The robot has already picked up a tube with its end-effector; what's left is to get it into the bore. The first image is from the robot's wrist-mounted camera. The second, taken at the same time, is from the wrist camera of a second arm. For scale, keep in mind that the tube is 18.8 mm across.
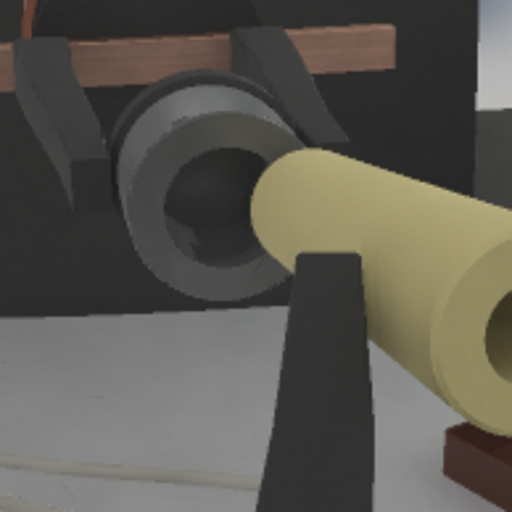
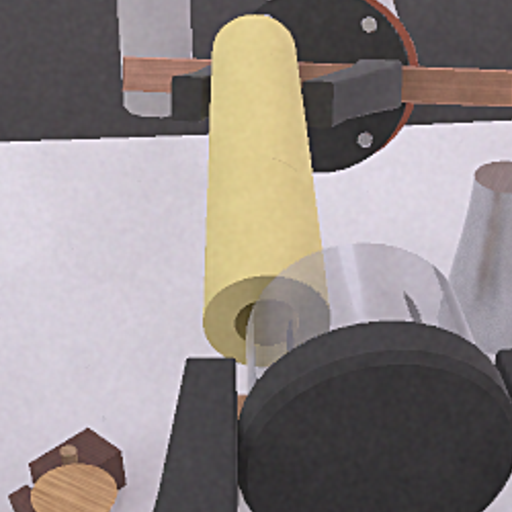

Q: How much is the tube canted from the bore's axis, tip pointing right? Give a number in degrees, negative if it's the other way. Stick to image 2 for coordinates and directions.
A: -1

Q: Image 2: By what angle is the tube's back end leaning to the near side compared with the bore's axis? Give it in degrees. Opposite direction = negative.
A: 10

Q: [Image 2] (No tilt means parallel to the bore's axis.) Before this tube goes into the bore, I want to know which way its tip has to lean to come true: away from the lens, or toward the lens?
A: Toward the lens
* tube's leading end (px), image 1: (310, 208)
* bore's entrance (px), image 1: (227, 208)
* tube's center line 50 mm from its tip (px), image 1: (405, 262)
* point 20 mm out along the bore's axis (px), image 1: (249, 249)
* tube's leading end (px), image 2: (267, 323)
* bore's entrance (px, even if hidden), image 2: (354, 335)
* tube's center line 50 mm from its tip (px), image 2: (258, 141)
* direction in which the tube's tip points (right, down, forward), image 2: [0.00, 0.48, -0.88]
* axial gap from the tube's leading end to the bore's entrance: 4 mm
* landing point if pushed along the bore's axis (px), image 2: (267, 337)
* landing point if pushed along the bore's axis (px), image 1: (305, 202)

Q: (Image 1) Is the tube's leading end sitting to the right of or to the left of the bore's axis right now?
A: right
